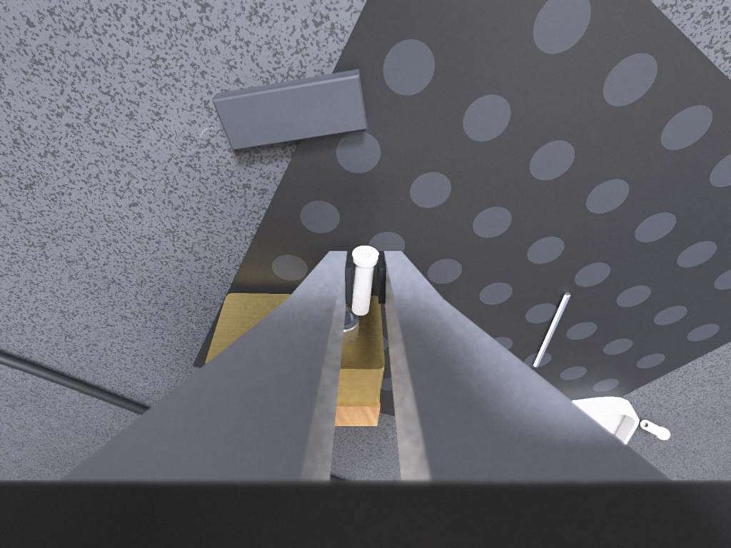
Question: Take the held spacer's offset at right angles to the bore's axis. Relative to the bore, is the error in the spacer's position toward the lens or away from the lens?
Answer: Toward the lens
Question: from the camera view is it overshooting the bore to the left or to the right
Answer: to the right
